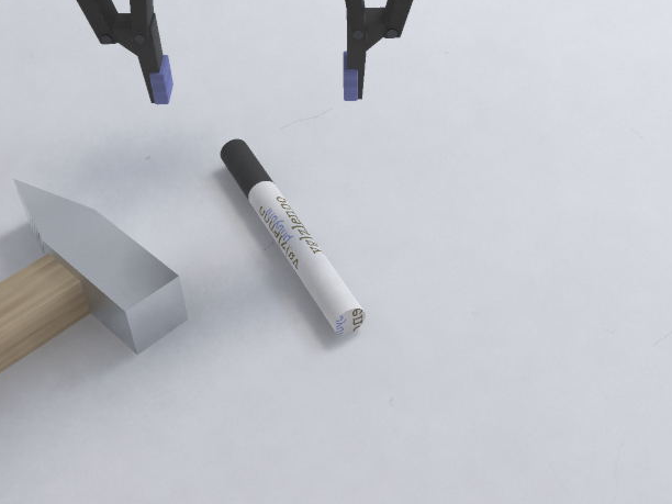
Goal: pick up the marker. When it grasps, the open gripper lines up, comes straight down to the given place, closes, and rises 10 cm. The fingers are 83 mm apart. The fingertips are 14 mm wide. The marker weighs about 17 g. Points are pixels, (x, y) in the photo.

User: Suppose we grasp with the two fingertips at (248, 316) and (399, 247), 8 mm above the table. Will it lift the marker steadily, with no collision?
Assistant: Yes
